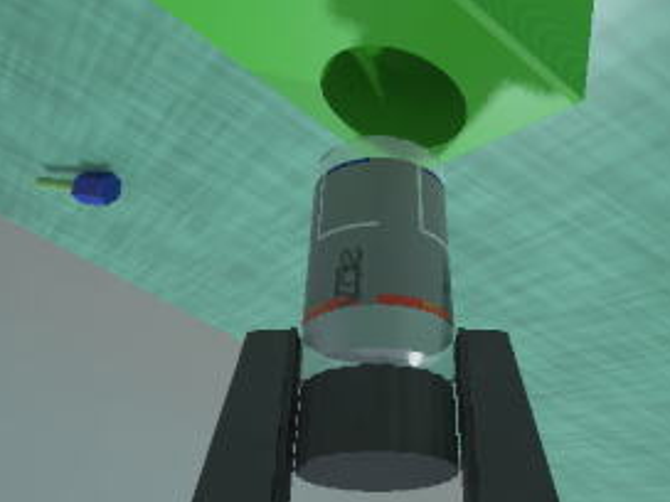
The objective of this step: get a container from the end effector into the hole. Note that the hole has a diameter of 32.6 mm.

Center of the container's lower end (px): (379, 168)
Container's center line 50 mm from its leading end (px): (377, 423)
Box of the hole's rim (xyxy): [320, 45, 466, 148]
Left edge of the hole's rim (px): (320, 74)
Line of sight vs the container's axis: 56°
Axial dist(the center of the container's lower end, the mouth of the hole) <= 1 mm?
No
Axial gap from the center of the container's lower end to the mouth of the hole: 8.5 mm
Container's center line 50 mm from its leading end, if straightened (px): (295, 410)
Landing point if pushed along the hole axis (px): (390, 137)
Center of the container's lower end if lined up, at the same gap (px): (380, 131)
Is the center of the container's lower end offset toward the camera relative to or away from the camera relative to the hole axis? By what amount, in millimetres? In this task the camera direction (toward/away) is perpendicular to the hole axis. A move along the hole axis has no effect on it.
Away, 13.1 mm
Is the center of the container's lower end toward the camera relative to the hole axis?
No
